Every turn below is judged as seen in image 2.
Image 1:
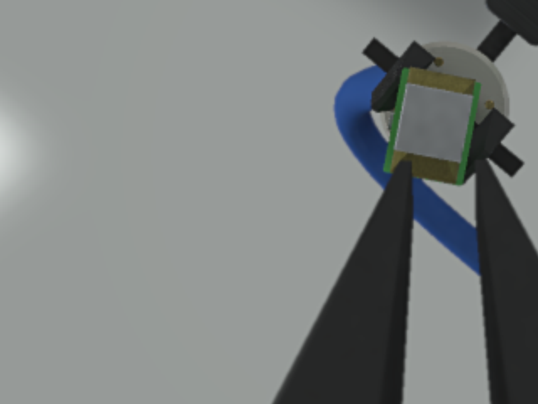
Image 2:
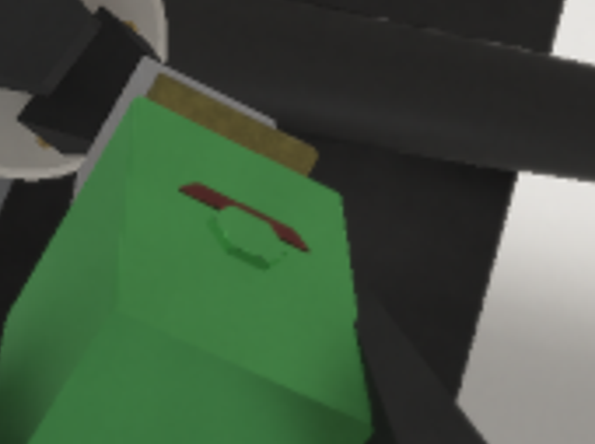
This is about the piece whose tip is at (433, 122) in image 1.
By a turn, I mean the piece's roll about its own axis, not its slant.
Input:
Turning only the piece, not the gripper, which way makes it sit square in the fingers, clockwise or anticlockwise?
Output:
anticlockwise
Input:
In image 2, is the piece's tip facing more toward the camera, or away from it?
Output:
away
